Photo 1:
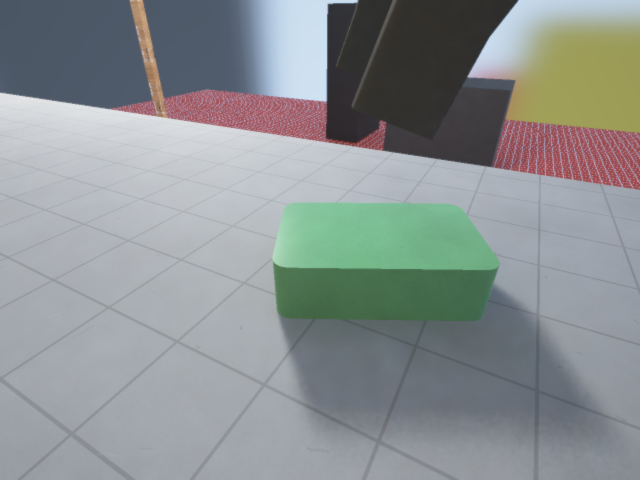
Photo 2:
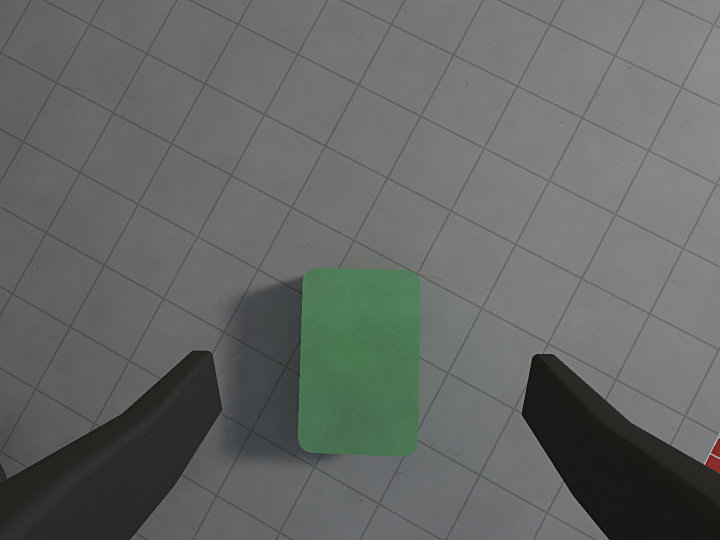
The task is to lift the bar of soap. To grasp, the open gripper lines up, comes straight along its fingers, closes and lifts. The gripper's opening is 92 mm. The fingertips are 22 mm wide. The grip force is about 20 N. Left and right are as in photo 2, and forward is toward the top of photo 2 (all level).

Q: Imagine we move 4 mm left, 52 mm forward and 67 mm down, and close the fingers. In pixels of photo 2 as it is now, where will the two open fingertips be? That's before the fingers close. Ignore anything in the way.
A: (275, 241) and (450, 241)

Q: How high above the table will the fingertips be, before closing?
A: 17 mm

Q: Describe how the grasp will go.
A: A finger catches its edge, and pushes it aside.

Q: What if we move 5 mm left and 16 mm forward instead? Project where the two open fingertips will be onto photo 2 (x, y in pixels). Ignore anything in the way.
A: (202, 327) and (507, 330)

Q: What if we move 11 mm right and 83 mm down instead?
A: (307, 335) and (470, 336)
